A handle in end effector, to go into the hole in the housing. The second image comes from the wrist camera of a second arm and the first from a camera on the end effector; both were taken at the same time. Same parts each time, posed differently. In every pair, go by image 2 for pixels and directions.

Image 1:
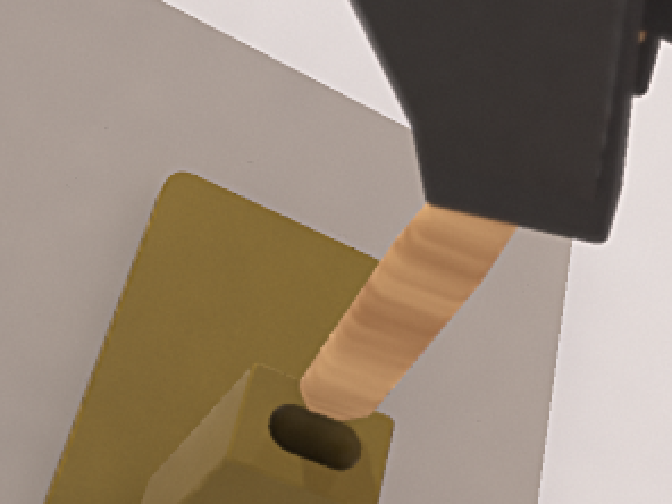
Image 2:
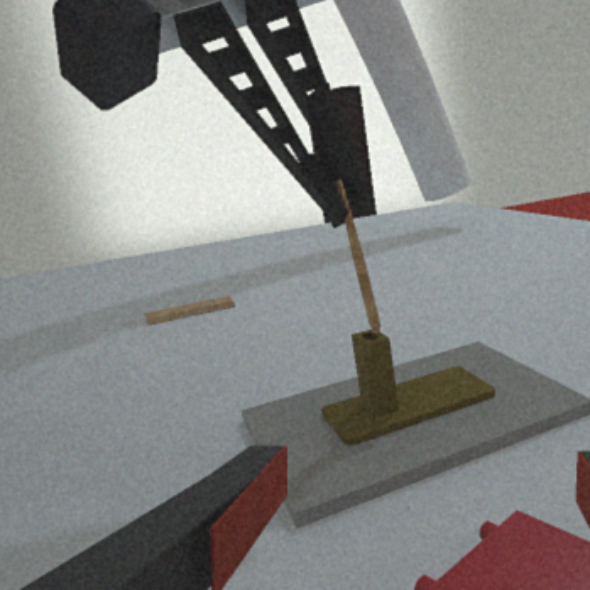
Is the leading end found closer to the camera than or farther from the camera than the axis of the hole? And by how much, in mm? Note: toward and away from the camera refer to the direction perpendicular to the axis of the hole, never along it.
farther, 1 mm

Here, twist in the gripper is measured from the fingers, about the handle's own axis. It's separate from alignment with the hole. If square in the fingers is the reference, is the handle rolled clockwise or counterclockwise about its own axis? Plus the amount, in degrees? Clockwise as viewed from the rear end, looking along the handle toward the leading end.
counterclockwise, 2 deg

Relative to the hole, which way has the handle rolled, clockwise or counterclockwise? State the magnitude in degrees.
counterclockwise, 1 deg

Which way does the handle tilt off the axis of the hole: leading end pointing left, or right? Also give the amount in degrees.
right, 6 deg

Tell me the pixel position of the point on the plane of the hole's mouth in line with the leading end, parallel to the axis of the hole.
[377, 334]

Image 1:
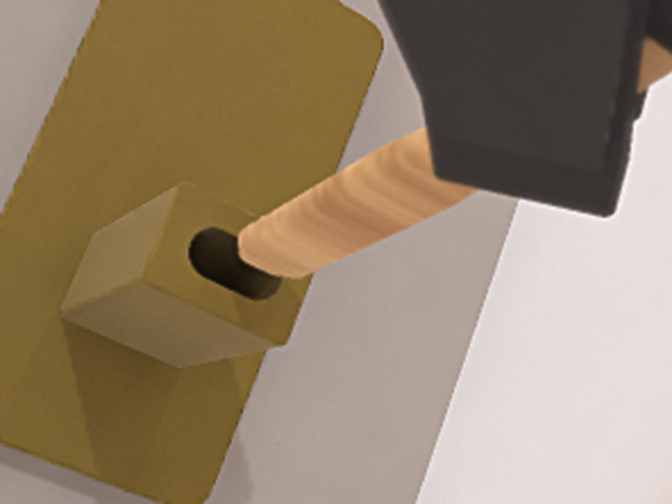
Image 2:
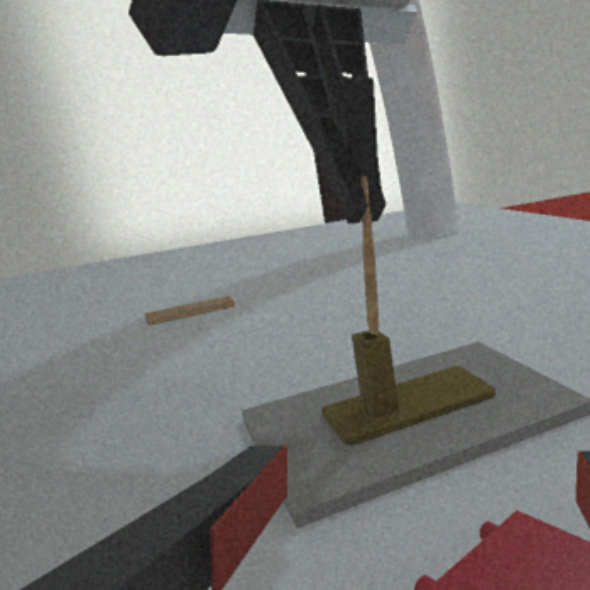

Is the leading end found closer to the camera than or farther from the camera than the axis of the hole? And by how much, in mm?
closer, 1 mm

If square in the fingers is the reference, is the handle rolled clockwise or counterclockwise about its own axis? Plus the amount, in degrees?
0 deg

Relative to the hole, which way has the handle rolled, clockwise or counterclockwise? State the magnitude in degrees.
0 deg

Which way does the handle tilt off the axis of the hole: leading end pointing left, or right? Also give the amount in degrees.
left, 4 deg

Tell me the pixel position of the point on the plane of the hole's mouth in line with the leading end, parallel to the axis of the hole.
[374, 336]

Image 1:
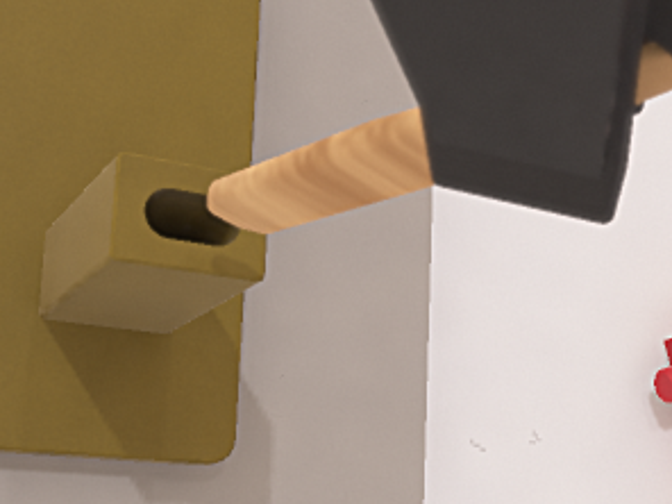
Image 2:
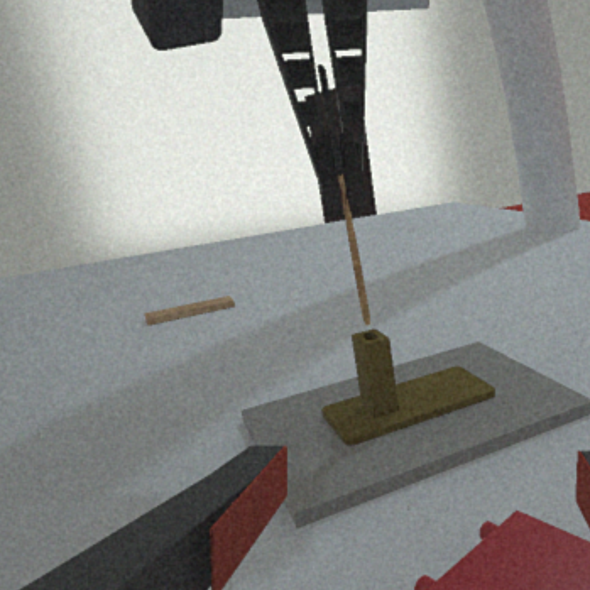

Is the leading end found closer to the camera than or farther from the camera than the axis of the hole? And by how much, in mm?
closer, 2 mm

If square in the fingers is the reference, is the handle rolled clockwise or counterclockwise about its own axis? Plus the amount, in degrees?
0 deg

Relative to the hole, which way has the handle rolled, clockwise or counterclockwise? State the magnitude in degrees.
clockwise, 17 deg

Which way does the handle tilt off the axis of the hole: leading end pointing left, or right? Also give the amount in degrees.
right, 2 deg

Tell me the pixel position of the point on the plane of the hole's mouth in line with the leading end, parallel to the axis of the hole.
[369, 337]

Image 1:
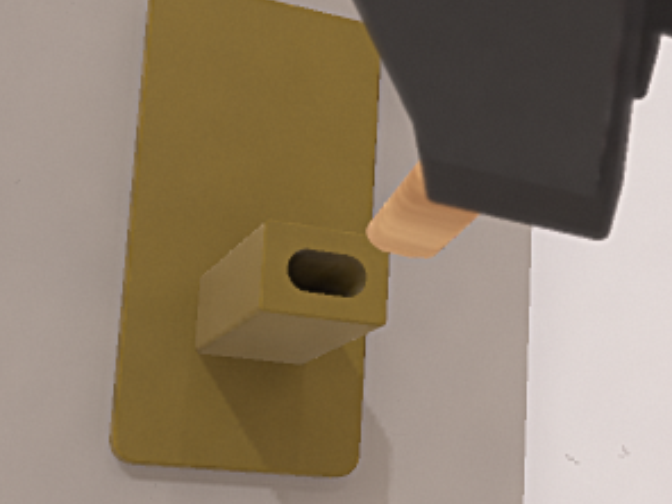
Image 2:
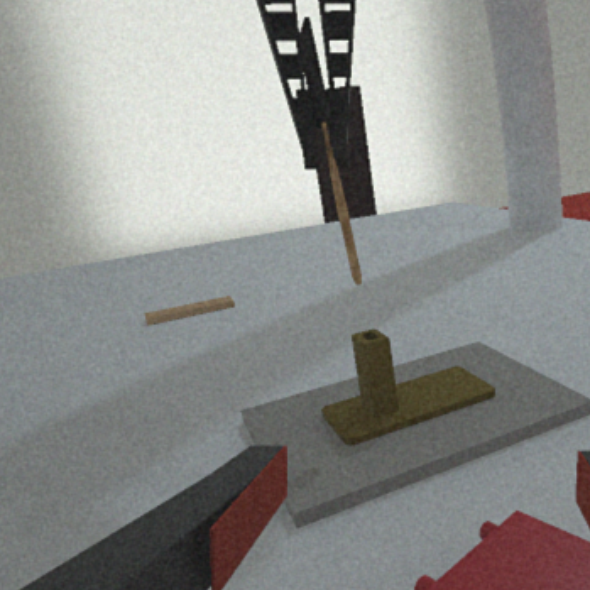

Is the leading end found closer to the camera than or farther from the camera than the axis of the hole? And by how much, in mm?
closer, 1 mm

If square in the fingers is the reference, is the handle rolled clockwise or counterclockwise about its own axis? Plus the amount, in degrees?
counterclockwise, 8 deg

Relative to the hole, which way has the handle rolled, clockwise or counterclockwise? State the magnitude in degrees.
clockwise, 8 deg

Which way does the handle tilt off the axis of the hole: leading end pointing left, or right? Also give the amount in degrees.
right, 4 deg

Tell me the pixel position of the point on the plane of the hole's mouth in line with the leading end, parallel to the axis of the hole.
[366, 337]
